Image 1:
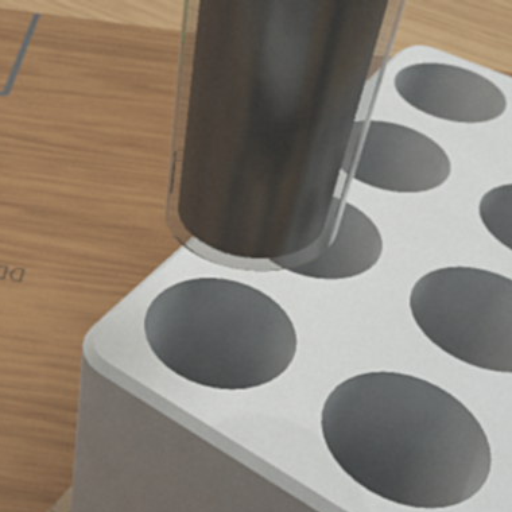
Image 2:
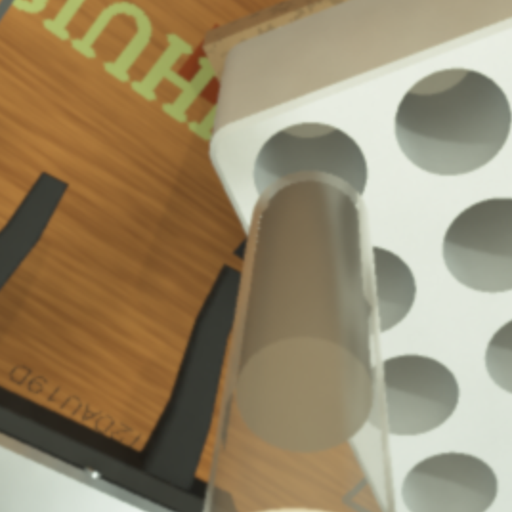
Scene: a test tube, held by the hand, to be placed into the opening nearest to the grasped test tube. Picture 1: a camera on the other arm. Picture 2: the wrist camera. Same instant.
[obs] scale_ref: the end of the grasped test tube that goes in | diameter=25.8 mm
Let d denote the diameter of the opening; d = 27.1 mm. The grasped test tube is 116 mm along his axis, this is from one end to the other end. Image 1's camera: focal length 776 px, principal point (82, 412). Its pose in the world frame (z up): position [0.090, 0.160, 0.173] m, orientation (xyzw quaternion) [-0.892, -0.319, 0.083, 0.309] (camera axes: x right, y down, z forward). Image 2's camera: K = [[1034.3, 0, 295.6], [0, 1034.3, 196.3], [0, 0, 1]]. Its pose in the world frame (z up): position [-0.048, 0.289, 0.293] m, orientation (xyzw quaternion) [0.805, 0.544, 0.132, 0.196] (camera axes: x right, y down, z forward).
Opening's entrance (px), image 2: (310, 174)
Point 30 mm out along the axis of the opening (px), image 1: (259, 189)
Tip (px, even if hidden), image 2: (310, 224)
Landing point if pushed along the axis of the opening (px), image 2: (309, 174)
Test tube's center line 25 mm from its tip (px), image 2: (308, 279)
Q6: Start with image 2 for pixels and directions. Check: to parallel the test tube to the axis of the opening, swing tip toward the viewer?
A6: Yes
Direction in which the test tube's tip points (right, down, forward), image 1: [0.01, 0.64, 0.77]
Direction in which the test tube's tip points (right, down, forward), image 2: [0.03, -0.40, 0.92]
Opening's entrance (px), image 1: (220, 330)
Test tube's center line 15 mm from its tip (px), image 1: (266, 130)
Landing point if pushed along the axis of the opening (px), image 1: (218, 330)
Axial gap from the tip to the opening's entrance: 24 mm
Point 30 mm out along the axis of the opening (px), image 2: (312, 237)
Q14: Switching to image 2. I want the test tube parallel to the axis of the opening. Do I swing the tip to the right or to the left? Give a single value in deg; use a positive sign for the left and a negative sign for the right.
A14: +1
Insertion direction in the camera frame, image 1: [-0.05, 0.60, 0.79]
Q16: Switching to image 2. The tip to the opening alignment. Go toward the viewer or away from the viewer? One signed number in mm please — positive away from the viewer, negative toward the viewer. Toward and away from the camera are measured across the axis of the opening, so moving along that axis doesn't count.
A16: 0
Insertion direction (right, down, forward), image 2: [0.00, -0.46, 0.89]
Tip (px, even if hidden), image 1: (248, 221)
